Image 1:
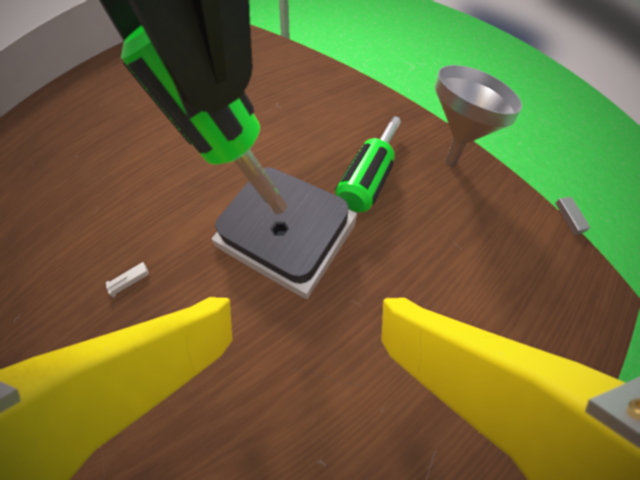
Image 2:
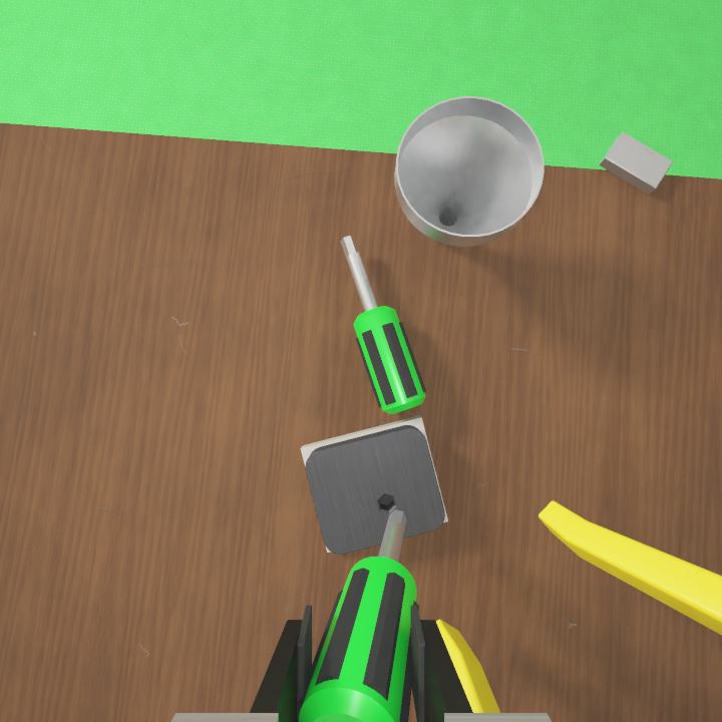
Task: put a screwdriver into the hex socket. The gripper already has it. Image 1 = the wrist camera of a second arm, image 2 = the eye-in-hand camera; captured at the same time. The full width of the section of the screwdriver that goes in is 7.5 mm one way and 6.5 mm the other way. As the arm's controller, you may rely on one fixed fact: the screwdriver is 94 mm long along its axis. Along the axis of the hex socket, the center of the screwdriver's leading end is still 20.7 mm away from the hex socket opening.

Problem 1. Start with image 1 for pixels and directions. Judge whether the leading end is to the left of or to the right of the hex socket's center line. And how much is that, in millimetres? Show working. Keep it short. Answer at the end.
Leading end at (280, 208), hex socket at (279, 228)
Gap along the axis ≈ 20.7 mm
Pushed straight in, it lands at (285, 231)
Its miss has a component of 5.3 px to the right
Scale that way ≈ 1.98 px/mm
Offset = 5.3 / 1.98 = 2.7 mm
So: 2.7 mm right

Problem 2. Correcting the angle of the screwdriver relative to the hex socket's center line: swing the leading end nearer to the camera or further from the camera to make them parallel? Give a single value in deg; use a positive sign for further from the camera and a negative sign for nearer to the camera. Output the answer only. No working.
5

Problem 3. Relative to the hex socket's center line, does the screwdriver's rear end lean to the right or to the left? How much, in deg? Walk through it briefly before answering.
Leading end at (280, 208)
50 mm back along its center line: (222, 128)
If it were straight, that would be at (260, 123)
The difference has a component of 38.6 px to the left
At about 3.04 px/mm, that's 38.6 / 3.04 = 12.7 mm
Its rear end leans asin(12.7 / 50) = 15° that way, so its leading end points to the right
So: 15 degrees left

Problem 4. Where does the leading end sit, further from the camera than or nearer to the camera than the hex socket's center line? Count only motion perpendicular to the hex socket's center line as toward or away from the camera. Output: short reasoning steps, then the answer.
Image 1: leading end at (280, 208), hex socket at (279, 228)
Image 2: leading end at (398, 516), hex socket at (386, 503)
Let g be the gap along the axis, d the offset away from image 1's camera, and s the offset to the right in image 1
s ≈ 2.7 mm
In image 1 it looks 8.6 mm out along the axis: 0.52 g + 0.85 d - 0.01 s = 8.6
In image 2 it looks 6.1 mm out along the axis: 0.31 g - 0.61 d - 0.73 s = 6.1
Solving: g = 20.9 mm, d = -2.6 mm
So: Nearer

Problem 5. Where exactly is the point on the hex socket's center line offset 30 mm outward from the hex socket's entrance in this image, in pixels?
(270, 193)

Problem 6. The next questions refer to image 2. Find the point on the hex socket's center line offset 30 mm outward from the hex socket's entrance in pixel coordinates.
(391, 527)

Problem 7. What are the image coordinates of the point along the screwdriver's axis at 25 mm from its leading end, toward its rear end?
(389, 552)

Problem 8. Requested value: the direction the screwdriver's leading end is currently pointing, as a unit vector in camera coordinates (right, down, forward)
[0.20, -0.18, 0.96]

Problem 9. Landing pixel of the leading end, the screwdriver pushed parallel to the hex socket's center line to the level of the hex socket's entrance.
(394, 501)
